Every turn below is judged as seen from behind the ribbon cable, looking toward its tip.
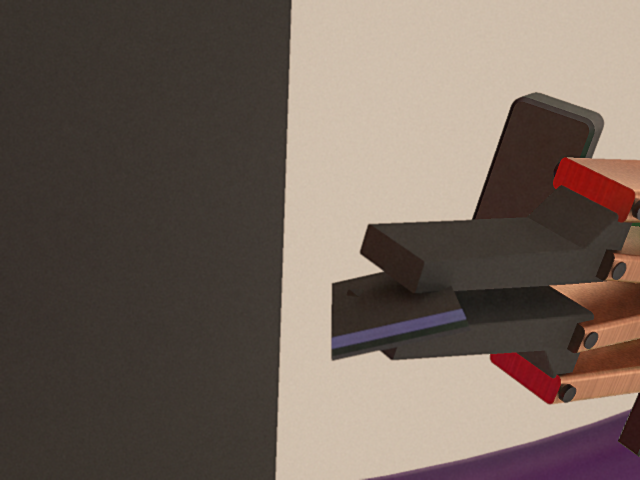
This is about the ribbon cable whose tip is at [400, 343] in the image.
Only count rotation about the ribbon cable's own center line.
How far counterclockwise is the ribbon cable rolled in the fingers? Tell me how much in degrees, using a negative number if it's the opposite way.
-28.5
